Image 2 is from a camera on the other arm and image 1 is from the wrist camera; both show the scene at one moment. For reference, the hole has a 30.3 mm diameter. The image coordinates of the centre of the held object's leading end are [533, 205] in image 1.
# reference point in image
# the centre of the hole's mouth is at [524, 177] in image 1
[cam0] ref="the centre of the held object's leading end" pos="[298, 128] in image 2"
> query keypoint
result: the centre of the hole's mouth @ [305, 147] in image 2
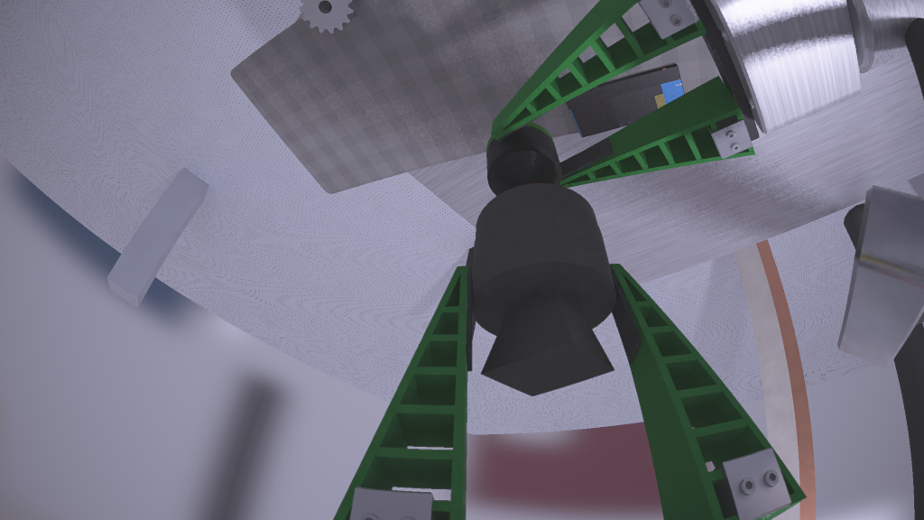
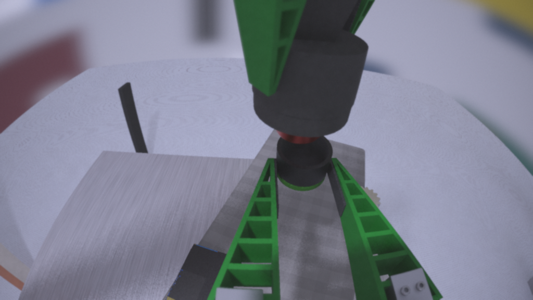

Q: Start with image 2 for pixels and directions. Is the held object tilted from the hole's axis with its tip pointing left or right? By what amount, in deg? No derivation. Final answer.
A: left, 1°
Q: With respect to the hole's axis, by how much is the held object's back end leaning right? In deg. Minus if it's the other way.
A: +1
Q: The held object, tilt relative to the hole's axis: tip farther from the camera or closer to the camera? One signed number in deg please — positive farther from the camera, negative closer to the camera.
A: -1
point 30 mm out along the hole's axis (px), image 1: [531, 221]
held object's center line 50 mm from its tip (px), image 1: [543, 296]
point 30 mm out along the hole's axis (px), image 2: [311, 107]
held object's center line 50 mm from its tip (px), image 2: [309, 44]
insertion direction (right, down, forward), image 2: [0.00, 0.69, 0.73]
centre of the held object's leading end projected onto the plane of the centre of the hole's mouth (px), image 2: [296, 146]
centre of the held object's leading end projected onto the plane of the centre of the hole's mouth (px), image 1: [530, 185]
